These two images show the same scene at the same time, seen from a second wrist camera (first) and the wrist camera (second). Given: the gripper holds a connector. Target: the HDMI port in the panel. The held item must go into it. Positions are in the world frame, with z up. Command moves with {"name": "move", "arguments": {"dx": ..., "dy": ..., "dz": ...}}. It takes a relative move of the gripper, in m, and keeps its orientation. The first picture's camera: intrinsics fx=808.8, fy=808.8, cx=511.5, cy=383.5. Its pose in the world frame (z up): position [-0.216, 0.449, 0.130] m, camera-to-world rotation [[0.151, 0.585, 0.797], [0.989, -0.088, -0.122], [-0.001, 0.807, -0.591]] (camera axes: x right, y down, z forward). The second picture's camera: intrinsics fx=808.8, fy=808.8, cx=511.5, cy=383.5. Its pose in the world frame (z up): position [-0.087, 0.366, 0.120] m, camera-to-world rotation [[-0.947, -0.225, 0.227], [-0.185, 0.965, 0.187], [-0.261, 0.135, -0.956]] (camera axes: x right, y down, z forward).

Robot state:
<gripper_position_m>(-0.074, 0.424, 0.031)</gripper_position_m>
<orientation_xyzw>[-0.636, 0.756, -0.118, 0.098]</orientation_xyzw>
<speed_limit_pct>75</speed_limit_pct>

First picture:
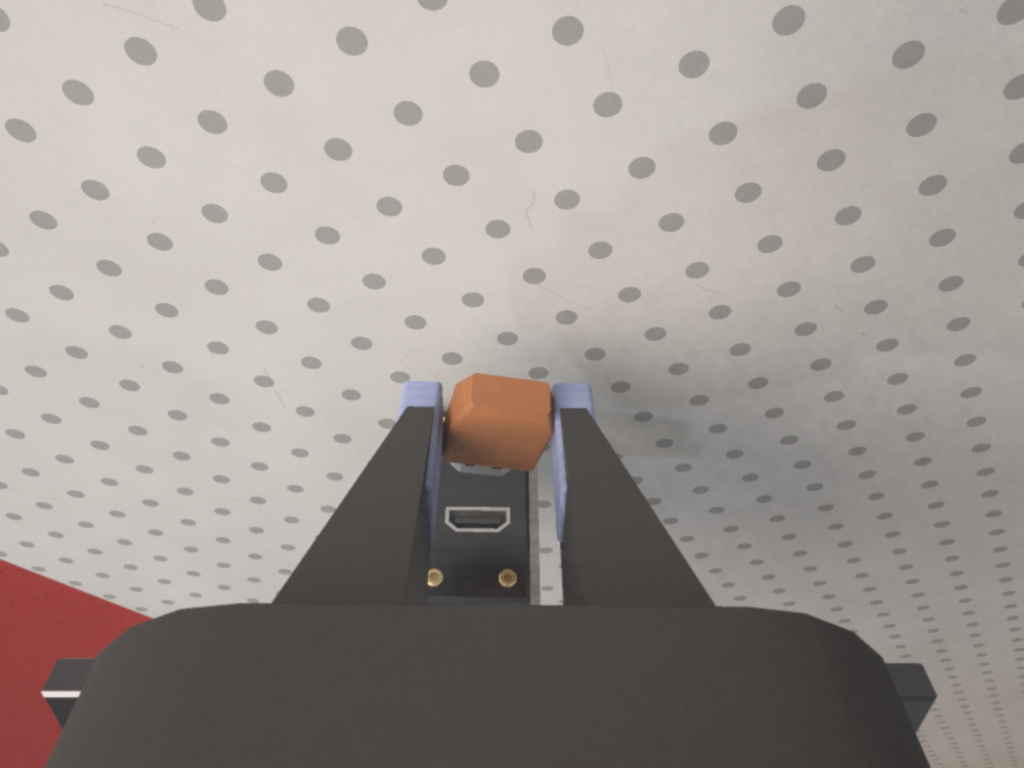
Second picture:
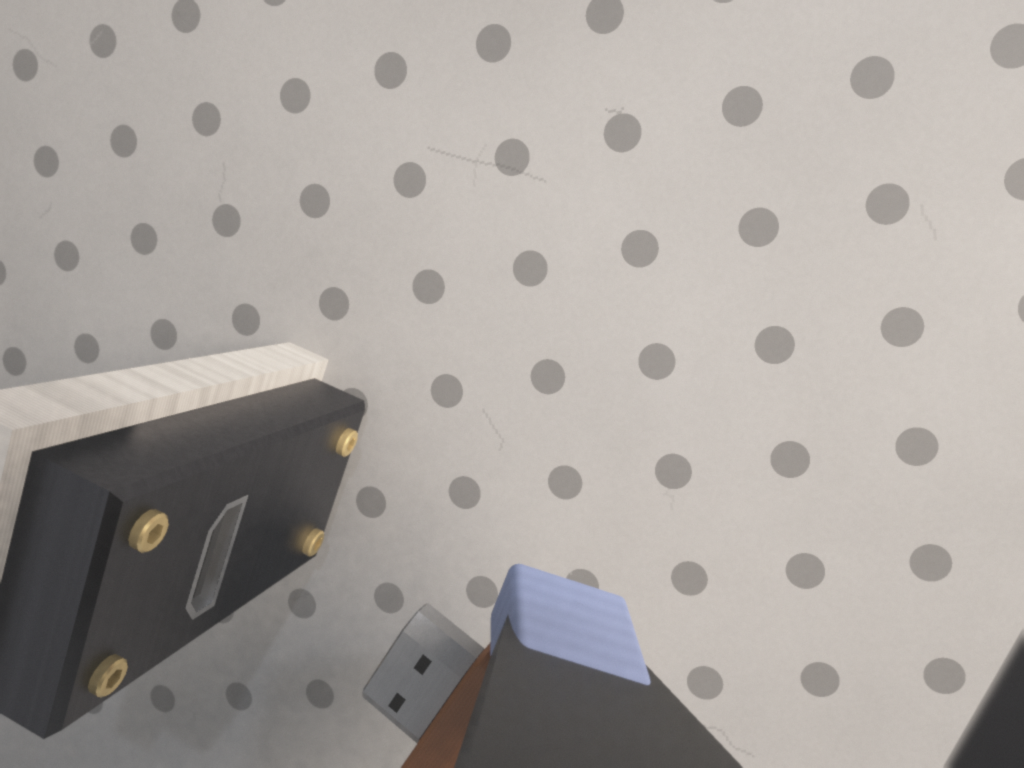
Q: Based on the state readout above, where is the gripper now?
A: (-0.074, 0.424, 0.031)
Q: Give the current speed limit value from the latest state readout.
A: 75%
